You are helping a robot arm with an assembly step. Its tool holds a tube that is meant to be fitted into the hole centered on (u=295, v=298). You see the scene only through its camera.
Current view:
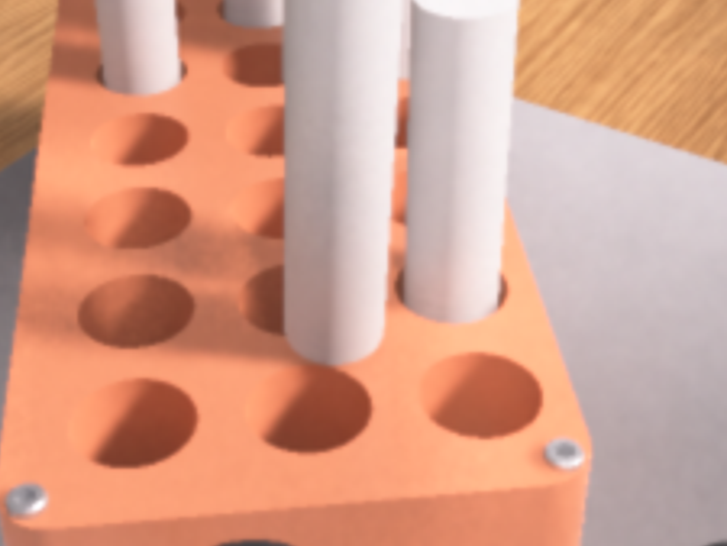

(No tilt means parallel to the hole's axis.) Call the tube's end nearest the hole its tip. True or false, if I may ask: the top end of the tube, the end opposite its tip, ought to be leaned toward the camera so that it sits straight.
False
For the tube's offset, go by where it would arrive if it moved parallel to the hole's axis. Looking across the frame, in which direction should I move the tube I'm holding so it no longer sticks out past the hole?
To the left.
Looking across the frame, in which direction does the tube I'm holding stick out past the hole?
To the right.
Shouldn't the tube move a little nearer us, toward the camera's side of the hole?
No
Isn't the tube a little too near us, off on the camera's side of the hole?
Yes
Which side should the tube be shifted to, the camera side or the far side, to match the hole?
The far side, 11 mm.
